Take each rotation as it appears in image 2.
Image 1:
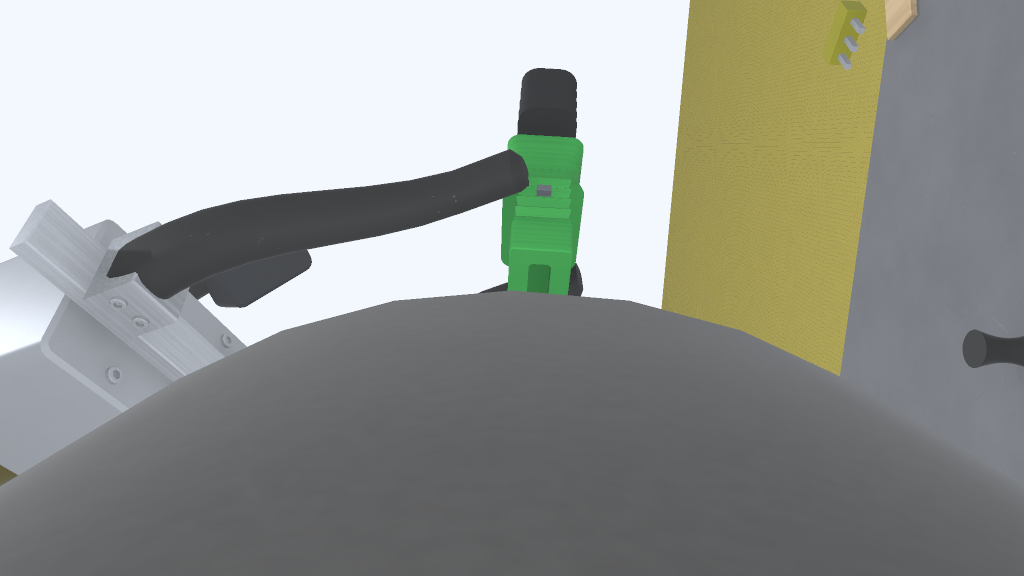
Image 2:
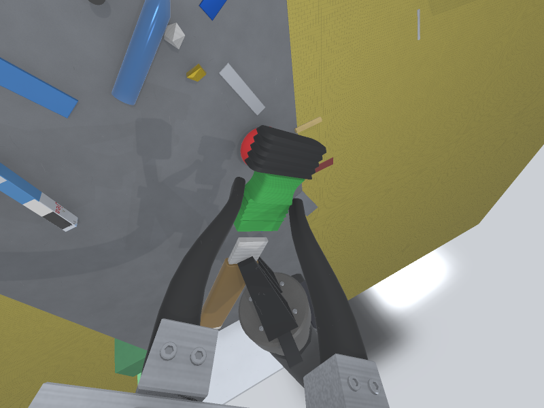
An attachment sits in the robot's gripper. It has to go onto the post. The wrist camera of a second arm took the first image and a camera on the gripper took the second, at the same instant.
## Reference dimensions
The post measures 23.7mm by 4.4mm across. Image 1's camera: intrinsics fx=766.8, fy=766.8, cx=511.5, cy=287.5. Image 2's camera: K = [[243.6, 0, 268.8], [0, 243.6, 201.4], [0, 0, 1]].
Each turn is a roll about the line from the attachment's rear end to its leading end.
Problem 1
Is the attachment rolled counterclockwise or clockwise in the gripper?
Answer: counterclockwise

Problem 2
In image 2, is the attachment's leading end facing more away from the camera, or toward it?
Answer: away

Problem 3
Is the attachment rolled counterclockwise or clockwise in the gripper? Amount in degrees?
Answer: 25° counterclockwise
